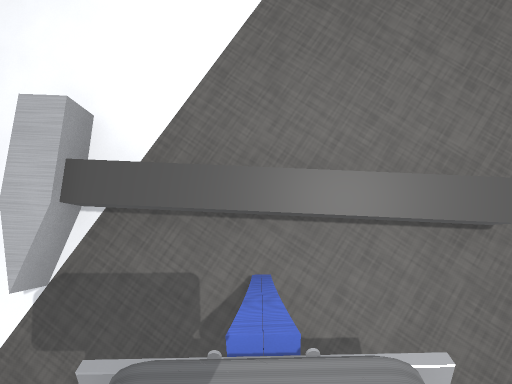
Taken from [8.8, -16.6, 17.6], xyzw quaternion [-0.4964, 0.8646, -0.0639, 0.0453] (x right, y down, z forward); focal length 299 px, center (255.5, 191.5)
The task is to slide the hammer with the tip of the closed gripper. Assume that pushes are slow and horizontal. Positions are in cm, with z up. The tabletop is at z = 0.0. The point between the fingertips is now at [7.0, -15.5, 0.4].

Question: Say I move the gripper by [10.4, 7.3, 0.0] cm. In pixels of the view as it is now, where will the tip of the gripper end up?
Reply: [64, 184]

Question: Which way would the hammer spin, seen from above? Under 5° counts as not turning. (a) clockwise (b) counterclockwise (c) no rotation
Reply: c

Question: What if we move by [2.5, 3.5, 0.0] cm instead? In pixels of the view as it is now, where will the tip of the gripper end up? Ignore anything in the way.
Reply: [184, 270]

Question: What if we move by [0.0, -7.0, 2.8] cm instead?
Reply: [388, 209]
